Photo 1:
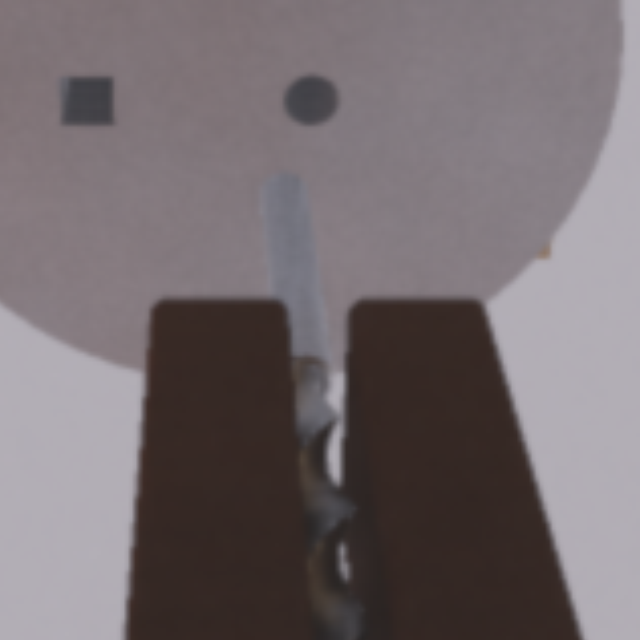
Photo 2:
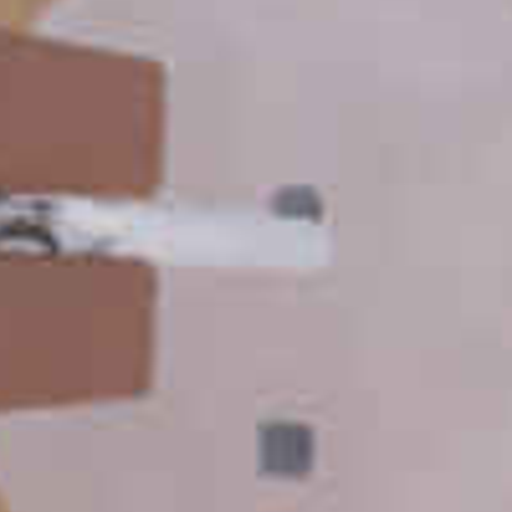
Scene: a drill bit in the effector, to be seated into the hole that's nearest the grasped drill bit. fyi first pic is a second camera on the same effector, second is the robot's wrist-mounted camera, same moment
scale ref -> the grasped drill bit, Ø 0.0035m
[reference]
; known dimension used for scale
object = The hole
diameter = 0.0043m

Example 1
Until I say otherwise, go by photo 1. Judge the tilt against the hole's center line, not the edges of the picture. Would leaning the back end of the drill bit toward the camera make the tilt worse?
Yes
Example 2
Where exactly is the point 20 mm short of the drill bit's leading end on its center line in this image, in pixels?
[299, 326]
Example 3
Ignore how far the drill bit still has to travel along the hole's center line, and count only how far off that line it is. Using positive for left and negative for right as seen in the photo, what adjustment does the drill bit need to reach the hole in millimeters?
-2.7 mm
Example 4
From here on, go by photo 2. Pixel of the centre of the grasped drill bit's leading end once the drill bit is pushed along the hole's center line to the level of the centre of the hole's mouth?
[345, 246]
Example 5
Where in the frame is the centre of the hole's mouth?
[295, 212]
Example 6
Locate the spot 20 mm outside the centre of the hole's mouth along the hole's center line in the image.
[180, 202]
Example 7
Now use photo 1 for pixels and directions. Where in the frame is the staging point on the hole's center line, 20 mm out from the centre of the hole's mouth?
[327, 239]
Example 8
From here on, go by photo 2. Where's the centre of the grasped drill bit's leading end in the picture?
[310, 244]
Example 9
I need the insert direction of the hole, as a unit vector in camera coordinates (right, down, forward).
[0.47, 0.08, 0.88]
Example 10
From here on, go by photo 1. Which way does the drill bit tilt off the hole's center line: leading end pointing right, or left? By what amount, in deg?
1 degree left
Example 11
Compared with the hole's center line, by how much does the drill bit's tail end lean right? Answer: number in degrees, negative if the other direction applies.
1
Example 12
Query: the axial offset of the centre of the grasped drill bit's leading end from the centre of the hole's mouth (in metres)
0.0071
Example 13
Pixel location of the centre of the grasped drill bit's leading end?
[283, 192]
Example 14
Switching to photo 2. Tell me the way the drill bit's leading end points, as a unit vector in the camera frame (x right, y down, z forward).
[0.55, 0.09, 0.83]
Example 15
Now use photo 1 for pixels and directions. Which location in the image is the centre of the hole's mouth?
[311, 100]
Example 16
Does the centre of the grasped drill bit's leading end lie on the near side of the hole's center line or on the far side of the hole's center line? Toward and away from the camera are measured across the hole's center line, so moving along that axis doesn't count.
Far side
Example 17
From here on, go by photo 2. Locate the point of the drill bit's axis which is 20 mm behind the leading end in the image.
[160, 234]
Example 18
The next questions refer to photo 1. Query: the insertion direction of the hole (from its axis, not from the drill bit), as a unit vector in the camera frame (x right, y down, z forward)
[0.00, -0.56, 0.83]
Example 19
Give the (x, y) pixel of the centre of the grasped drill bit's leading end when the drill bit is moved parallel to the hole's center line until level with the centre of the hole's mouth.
[280, 146]
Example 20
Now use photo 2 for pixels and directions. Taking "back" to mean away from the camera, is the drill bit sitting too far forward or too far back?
too far forward
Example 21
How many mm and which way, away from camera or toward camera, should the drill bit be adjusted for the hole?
4.0 mm away from the camera.
